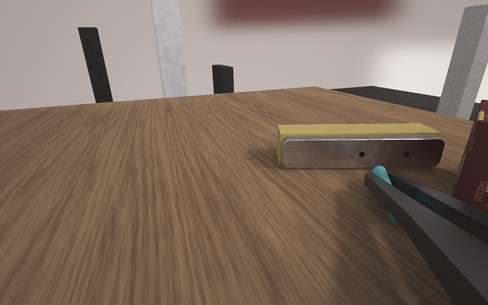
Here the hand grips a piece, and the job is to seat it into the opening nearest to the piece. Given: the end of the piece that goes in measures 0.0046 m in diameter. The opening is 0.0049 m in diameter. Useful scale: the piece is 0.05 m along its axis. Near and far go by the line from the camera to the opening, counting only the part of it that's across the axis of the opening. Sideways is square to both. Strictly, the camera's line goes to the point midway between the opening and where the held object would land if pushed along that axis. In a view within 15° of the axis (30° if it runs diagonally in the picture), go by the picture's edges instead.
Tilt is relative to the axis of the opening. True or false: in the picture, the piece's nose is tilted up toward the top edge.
True
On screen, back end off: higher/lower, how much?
Lower, 13°
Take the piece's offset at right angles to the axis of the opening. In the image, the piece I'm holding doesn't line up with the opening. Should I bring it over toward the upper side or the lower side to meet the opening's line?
lower
